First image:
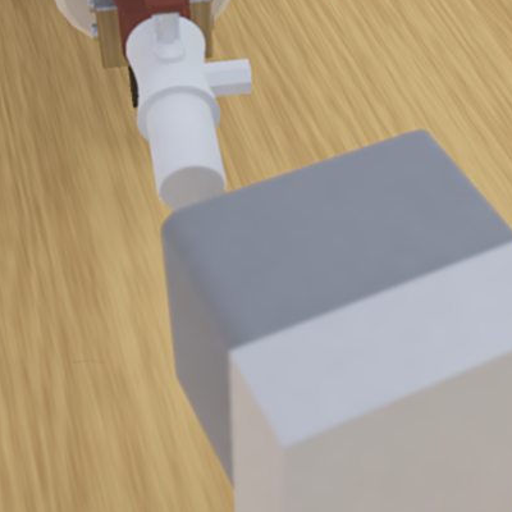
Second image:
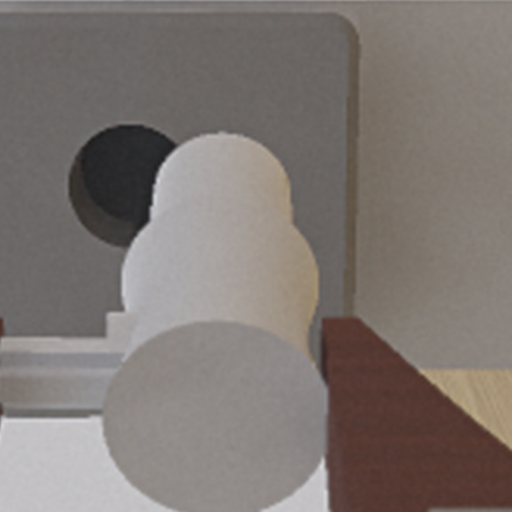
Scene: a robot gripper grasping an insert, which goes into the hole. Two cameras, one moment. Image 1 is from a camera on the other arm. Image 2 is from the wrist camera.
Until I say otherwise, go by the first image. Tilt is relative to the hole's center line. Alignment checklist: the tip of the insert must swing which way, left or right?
right

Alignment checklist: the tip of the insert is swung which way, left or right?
left

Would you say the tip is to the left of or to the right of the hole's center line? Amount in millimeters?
5.6 mm left

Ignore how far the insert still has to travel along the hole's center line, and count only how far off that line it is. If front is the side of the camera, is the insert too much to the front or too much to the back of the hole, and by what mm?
Too much to the back, 7.9 mm.

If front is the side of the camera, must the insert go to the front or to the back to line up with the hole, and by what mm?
To the front, 7.9 mm.

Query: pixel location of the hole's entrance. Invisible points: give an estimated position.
(272, 251)

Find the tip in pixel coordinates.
(192, 189)

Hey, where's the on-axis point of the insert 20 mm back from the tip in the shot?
(177, 112)

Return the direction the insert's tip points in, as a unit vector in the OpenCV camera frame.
[0.19, 0.77, -0.61]

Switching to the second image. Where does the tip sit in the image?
(222, 195)

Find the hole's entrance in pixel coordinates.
(130, 186)

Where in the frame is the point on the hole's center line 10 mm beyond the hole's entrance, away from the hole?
(125, 199)

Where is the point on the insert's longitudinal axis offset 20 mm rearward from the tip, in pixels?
(220, 296)

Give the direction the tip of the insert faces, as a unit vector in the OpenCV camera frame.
[0.01, -0.50, 0.87]

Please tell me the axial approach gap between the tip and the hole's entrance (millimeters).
26.2

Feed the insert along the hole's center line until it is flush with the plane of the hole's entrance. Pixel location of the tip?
(219, 162)

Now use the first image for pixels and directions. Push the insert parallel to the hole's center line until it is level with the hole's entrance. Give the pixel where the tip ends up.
(257, 295)
